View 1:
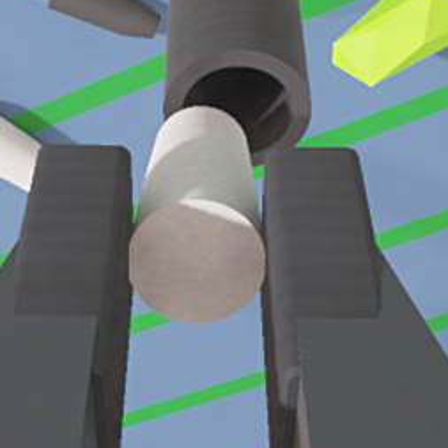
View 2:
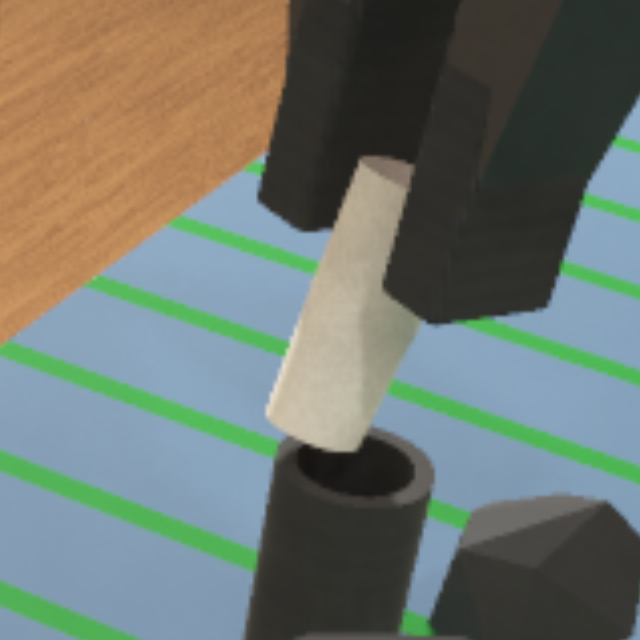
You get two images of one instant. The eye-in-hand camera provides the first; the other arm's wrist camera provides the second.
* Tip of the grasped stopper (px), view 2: (311,429)

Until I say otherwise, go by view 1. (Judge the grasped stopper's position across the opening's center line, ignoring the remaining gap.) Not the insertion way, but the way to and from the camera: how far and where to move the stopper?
3 mm closer to the camera

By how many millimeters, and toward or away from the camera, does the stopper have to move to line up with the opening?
3 mm toward the camera.
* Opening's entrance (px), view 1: (237,112)
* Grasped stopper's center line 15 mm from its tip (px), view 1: (199,200)
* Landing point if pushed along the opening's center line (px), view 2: (307,452)

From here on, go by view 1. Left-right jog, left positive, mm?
-4 mm

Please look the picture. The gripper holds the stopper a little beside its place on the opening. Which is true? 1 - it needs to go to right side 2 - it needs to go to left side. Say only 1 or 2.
1
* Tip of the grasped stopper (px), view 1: (201,150)
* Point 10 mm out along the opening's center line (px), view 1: (239,165)
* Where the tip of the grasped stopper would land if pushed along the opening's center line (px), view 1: (201,134)
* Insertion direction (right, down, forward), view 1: [0.01, -0.67, 0.75]
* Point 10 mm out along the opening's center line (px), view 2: (370,387)
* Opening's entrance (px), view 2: (355,464)
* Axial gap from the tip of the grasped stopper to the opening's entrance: 3 mm
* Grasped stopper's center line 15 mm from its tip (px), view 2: (364,307)

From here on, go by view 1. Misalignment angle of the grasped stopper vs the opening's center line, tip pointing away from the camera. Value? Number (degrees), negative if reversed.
18

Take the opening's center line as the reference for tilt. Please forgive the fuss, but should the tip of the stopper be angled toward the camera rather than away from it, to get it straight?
Yes

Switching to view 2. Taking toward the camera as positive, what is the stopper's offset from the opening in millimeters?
-1 mm
